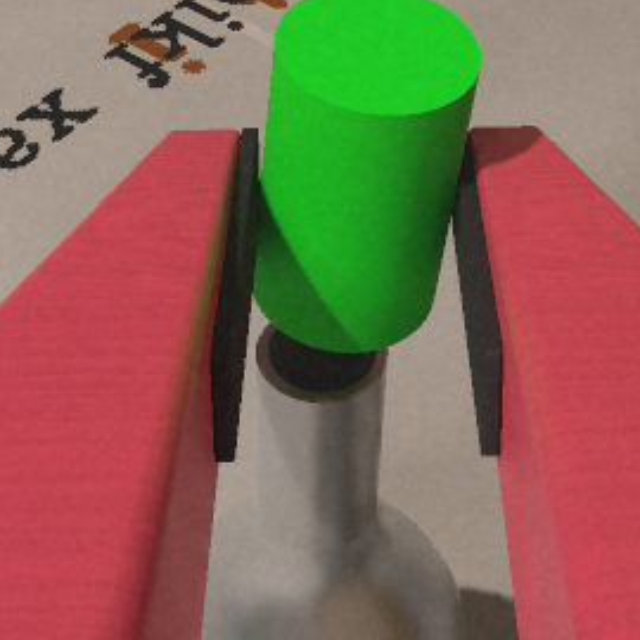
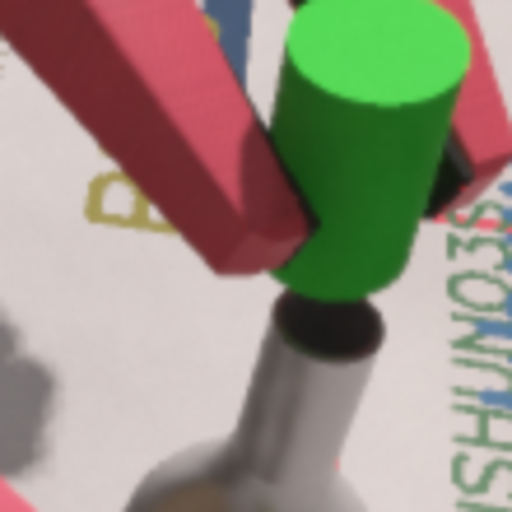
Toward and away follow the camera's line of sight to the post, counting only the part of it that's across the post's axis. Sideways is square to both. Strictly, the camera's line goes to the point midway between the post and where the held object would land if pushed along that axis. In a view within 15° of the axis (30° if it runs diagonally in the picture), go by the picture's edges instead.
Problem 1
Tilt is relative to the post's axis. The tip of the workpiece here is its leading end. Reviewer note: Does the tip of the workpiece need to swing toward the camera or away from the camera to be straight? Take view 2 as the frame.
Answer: The tip needs to swing 3° toward the camera.

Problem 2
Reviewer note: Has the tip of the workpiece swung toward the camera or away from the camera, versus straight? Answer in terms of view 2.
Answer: The tip has swung 3° away from the camera.

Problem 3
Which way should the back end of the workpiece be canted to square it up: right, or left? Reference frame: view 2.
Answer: It should be canted right.

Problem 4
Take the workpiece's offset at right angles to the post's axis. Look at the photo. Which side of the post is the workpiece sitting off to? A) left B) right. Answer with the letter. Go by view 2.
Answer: A
